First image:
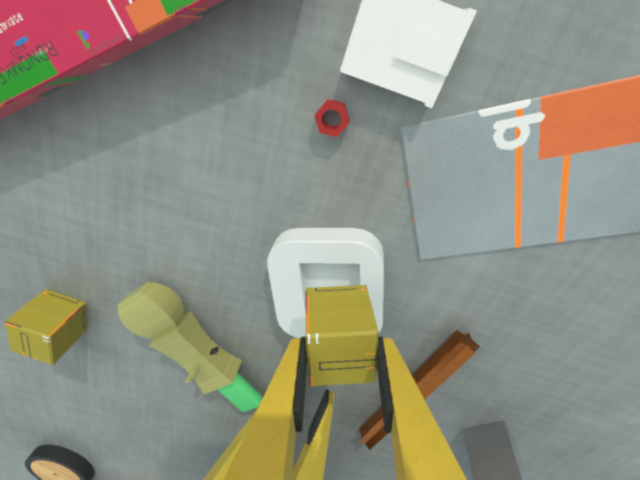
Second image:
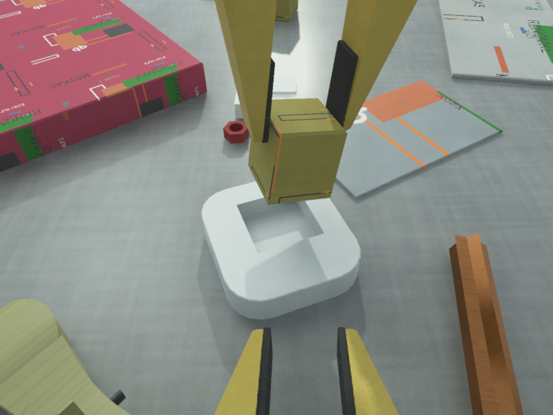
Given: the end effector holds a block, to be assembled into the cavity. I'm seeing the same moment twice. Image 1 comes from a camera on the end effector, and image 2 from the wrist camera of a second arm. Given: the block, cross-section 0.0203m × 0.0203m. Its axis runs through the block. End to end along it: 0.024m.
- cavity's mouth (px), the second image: [279, 218]
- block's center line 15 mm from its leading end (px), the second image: [295, 141]
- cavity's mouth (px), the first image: [330, 287]

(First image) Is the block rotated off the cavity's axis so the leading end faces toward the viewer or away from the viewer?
away
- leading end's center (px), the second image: [287, 182]
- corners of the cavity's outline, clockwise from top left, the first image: [298, 262], [359, 263], [361, 311], [304, 309]
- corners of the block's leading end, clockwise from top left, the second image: [250, 168], [304, 163], [326, 198], [268, 204]

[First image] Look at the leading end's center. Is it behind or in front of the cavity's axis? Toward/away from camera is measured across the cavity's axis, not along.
in front
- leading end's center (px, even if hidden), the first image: [336, 309]
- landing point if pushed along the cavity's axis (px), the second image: [287, 213]

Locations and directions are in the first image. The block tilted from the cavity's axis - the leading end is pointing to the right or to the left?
left

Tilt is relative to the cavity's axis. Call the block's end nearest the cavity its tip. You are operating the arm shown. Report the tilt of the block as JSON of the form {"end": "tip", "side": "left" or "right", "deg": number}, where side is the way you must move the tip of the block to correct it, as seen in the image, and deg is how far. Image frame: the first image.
{"end": "tip", "side": "right", "deg": 9}
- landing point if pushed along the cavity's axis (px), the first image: [340, 285]
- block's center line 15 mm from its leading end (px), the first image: [340, 339]
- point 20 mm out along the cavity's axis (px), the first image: [324, 324]

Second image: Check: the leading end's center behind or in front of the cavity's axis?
behind
